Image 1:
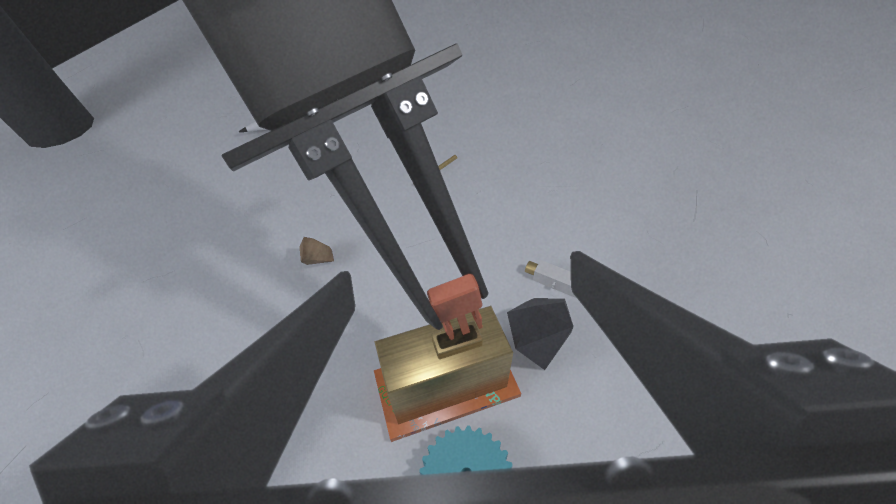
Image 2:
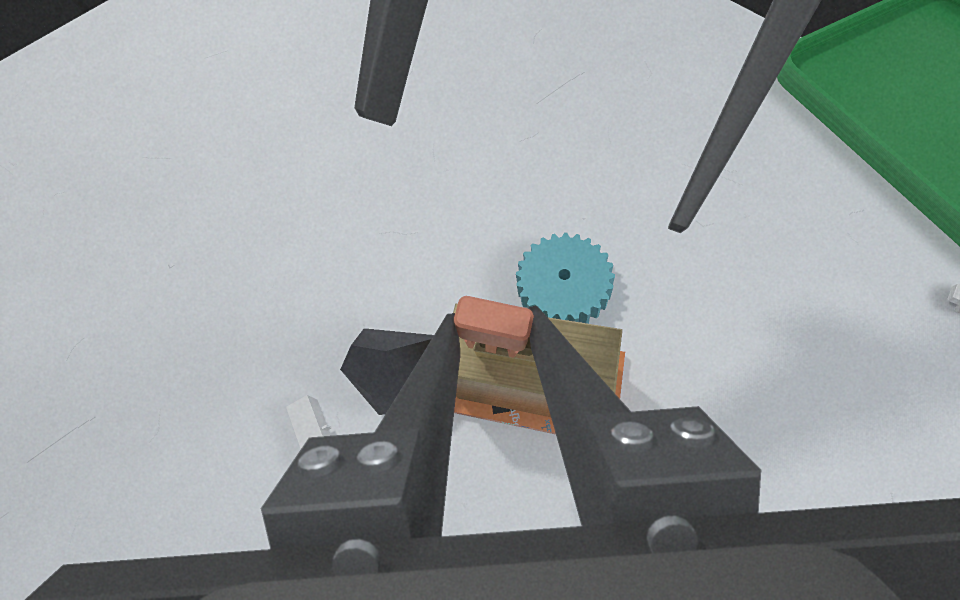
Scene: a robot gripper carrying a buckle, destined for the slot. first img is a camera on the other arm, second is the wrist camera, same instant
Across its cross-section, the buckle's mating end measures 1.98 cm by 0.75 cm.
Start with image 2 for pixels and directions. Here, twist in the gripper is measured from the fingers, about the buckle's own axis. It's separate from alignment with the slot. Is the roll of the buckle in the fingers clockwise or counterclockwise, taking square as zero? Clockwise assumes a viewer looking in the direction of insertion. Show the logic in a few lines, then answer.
Across its tip, its midline runs from (470, 338) to (515, 348)
Square in the fingers, that would run from (469, 345) to (516, 341)
So it's rolled about 17° clockwise
Answer: clockwise
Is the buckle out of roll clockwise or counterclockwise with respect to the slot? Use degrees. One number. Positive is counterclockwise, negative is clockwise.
-1
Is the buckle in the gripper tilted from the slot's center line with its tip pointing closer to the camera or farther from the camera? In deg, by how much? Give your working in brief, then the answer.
If it were straight, the buckle would be seen about 20° from end-on
It's seen about 13° from end-on
Its tail end leans 20 - 13 = 7° closer to the camera, so its tip points farther from the camera
Answer: farther, 7°
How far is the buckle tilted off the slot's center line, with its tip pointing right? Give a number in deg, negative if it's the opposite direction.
-5
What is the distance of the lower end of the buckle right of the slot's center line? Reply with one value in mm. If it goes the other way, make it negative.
-5.6
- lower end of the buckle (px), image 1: (464, 328)
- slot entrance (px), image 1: (457, 336)
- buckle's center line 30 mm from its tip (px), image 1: (454, 295)
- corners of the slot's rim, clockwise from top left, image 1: (435, 335), (472, 324), (478, 337), (440, 349)
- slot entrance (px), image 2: (507, 341)
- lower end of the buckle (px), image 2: (492, 343)
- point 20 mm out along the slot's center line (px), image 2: (502, 322)
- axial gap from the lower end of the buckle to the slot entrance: 1.8 mm
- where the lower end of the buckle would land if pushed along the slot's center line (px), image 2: (493, 344)
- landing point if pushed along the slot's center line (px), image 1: (464, 329)
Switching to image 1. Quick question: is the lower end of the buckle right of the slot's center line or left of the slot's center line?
right
